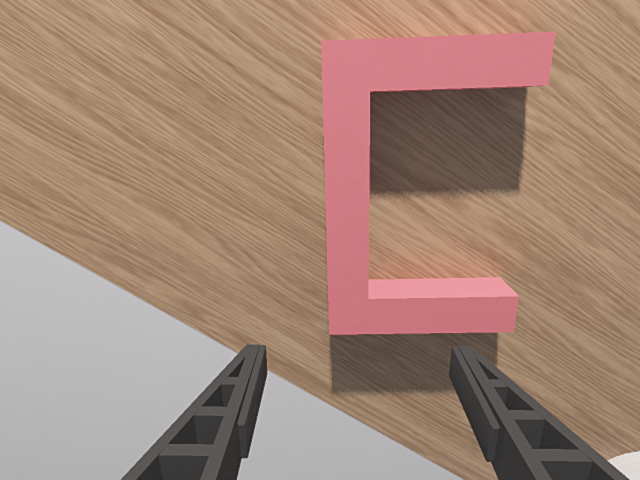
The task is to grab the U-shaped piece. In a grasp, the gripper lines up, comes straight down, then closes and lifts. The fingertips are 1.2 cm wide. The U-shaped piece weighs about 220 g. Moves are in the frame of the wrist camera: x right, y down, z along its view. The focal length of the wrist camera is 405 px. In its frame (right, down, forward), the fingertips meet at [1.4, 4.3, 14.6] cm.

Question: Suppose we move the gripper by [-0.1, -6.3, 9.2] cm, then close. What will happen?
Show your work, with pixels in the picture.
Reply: Open fingertips: [286, 206] and [398, 205]
Their height above the table: 1.9 cm
Way in: clear.
The fingers overlap it by 0.9 cm from their tips.
Width at the pads: 2.4 cm
Once gripped, the pads press on it head-on.
Weight: about 220 g
Center of mass: [396, 197], 2.9 cm horizontally from the middle of where it's gripped
The pads can hold that.
Answer: It's held firmly, and lifts cleanly.

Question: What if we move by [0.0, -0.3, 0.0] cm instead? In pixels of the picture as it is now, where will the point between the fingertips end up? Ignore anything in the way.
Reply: [357, 351]

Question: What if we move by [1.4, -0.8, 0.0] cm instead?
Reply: [395, 336]
